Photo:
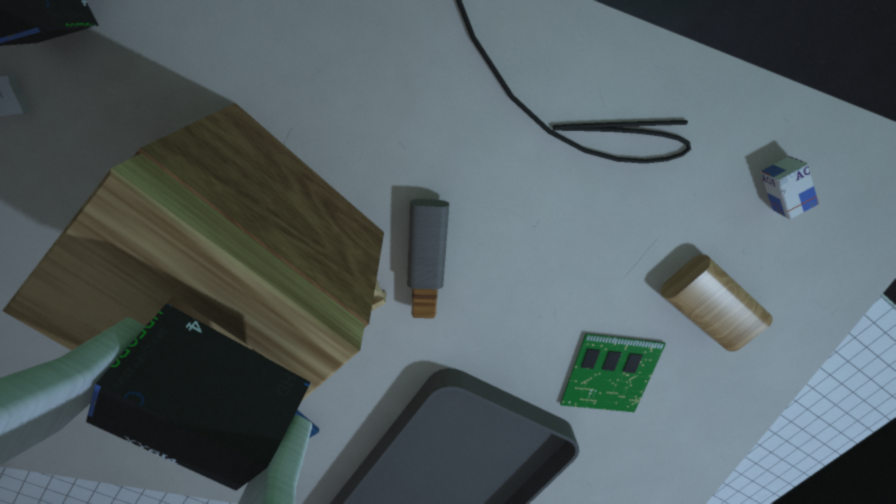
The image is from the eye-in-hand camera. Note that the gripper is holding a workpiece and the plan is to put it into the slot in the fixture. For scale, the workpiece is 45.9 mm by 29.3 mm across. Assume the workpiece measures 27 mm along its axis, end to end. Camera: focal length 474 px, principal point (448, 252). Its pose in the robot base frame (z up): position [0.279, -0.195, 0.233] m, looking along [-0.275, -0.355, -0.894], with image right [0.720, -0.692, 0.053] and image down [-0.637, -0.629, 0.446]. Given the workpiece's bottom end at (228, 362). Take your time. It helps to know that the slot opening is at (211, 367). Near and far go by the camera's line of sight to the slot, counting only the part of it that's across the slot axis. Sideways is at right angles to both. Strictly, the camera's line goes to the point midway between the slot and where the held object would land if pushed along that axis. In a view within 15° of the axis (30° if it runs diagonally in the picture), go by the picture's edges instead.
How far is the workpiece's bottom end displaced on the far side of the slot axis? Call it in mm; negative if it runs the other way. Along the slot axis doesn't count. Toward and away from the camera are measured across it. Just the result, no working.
-17.0
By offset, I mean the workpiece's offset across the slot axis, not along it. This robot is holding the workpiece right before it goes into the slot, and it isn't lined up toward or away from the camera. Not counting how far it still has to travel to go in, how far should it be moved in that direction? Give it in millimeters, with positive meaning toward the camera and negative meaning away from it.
-17.0 mm
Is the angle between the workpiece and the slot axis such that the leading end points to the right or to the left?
right
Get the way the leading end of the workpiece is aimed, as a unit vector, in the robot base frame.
[0.37, 0.00, -0.93]
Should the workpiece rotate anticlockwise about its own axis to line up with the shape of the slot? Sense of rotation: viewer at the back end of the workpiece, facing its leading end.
no
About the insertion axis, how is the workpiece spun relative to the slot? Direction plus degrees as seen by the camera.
CCW 10°
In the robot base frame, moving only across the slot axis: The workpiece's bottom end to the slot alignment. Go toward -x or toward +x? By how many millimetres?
17.4 mm -x
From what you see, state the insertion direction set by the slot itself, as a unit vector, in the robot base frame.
[0.00, 0.00, -1.00]
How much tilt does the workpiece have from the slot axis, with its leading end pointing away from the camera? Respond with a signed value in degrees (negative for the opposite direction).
-21
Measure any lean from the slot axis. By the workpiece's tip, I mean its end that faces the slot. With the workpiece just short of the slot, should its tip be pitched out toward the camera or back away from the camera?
Back away from the camera
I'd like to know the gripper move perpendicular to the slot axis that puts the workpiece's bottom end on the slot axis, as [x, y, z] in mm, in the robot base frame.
[-17.4, 0.2, 0.0]
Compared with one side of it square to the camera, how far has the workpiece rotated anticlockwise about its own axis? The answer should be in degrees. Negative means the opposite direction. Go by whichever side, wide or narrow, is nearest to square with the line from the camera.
-1
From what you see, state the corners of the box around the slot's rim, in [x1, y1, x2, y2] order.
[118, 295, 299, 428]
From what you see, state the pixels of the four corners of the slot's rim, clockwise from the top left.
(173, 295), (299, 379), (243, 428), (118, 355)
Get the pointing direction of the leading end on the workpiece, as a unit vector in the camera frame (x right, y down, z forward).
[0.22, -0.65, 0.73]
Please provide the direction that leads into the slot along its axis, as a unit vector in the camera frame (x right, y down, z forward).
[-0.05, -0.45, 0.89]
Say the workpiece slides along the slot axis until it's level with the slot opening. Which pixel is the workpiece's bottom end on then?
(242, 338)
